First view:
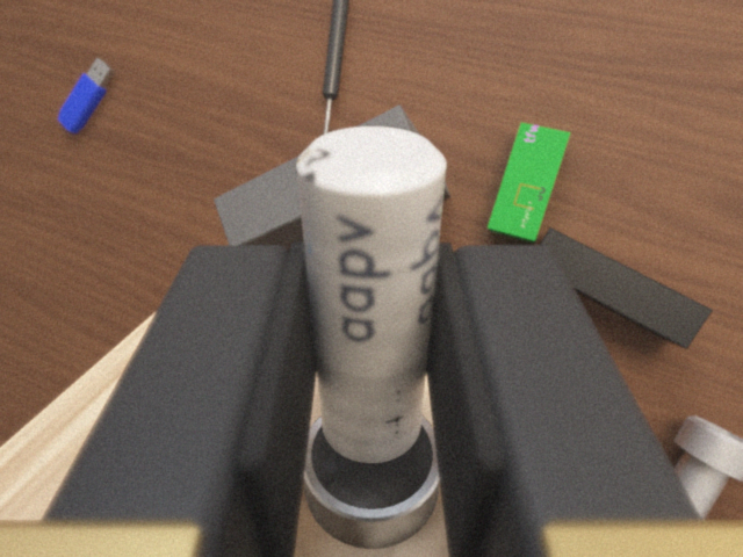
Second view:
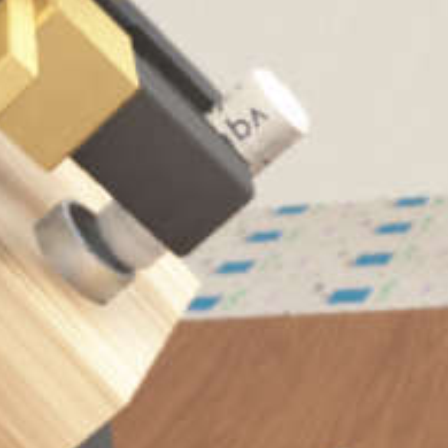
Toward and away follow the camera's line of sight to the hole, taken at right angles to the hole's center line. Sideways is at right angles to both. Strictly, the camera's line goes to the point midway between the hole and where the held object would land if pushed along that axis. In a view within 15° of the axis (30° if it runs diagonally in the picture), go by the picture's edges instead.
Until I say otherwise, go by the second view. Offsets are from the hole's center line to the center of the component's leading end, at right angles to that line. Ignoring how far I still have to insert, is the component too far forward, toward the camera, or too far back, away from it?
It's too far back.

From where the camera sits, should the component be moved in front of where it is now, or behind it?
in front

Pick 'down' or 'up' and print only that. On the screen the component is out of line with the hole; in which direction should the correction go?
up
